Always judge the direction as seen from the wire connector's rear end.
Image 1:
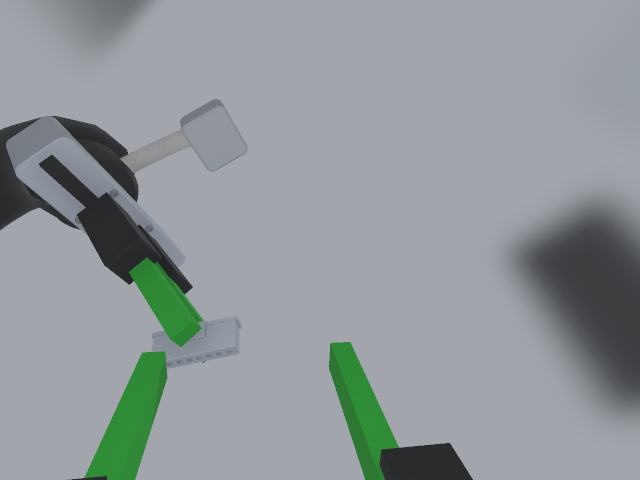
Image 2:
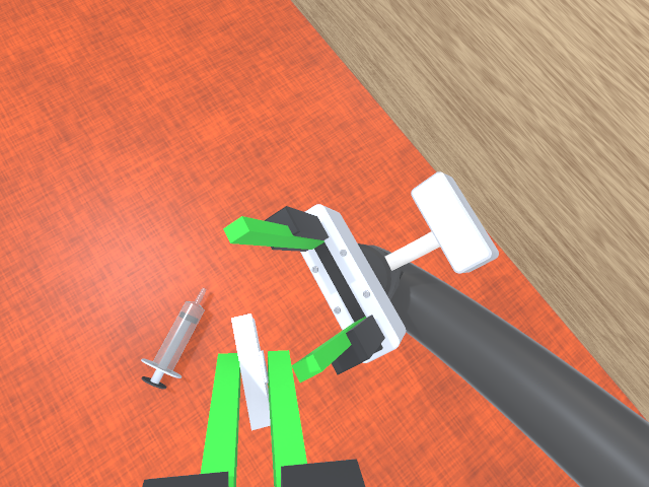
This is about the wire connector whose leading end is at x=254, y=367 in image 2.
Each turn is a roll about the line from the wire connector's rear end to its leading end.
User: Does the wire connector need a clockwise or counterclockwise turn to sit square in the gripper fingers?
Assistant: Clockwise
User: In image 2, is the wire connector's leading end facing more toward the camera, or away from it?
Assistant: Away
